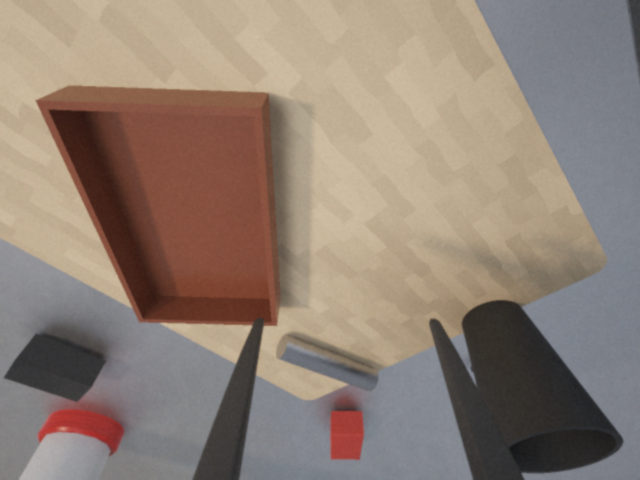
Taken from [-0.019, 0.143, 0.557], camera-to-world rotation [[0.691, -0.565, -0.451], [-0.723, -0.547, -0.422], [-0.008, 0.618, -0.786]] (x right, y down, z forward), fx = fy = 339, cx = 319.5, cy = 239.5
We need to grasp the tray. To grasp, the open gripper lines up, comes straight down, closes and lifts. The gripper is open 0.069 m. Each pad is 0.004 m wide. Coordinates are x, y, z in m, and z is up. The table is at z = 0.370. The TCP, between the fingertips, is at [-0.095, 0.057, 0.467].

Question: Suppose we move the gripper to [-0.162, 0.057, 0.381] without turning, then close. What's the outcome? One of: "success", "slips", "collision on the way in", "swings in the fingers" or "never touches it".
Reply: success

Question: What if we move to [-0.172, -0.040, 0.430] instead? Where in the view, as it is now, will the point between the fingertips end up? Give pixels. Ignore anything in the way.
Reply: [358, 388]

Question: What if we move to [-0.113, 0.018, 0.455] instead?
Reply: [370, 352]

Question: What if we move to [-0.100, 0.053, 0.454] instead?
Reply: [341, 306]

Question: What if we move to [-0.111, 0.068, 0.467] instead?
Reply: [299, 325]
